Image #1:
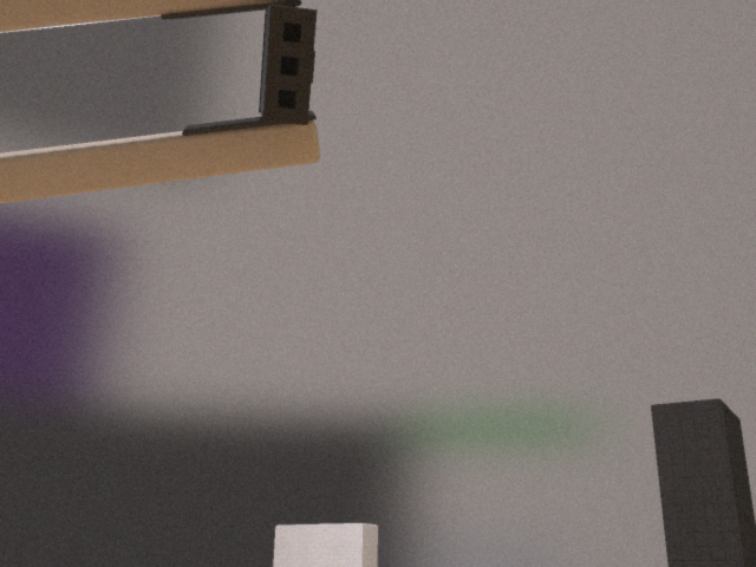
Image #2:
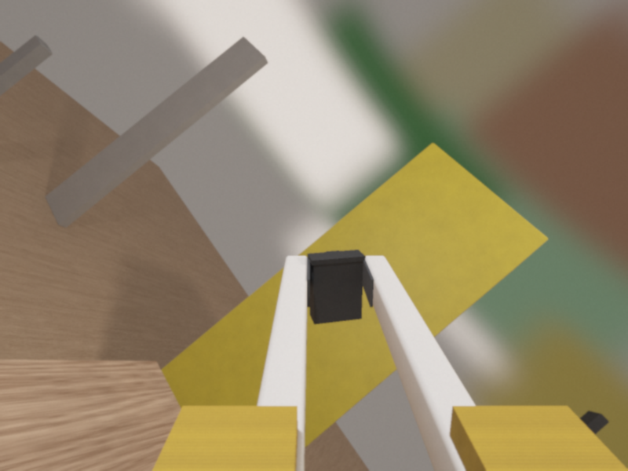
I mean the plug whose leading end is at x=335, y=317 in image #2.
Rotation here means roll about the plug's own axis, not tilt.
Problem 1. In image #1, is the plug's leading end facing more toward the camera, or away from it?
toward

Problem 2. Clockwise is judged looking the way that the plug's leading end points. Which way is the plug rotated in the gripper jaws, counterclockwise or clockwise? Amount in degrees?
12° counterclockwise
